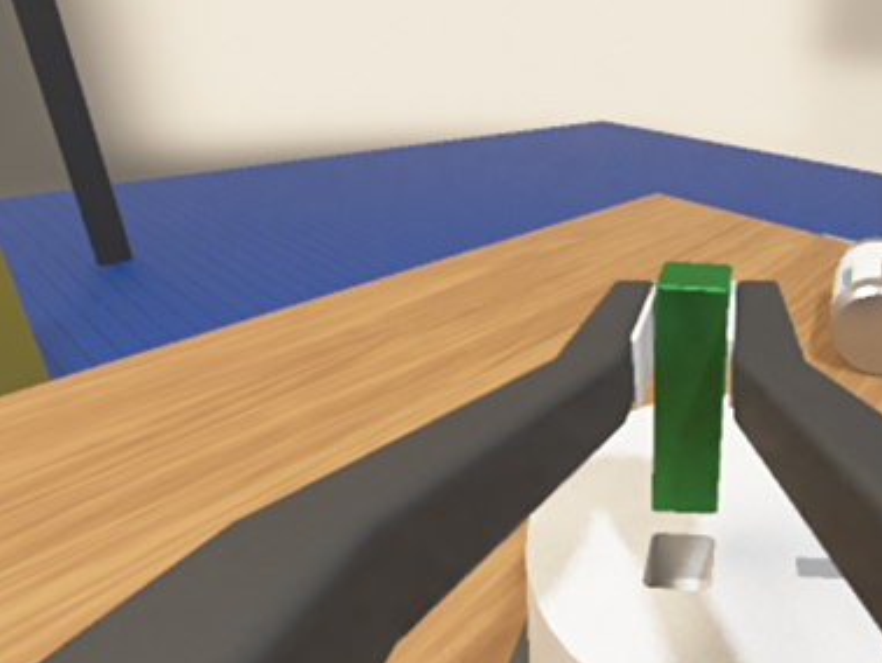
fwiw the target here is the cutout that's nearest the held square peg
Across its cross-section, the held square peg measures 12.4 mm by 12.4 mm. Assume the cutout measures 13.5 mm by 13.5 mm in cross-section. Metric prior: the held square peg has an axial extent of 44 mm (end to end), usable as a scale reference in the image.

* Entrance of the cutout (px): (680, 560)
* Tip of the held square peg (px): (687, 489)
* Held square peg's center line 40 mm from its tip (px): (694, 295)
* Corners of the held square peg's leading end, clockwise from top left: (659, 466), (721, 469), (718, 516), (649, 512)
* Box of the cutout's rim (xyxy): [640, 531, 715, 591]
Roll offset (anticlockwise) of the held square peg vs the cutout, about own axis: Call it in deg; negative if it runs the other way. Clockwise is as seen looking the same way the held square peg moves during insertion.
0
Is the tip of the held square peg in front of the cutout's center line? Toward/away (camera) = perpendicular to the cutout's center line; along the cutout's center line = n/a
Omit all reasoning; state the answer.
Yes
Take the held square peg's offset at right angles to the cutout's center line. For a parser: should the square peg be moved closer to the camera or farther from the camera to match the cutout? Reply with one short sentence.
It should be moved farther from the camera.
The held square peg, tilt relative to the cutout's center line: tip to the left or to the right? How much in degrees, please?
Right, 1°
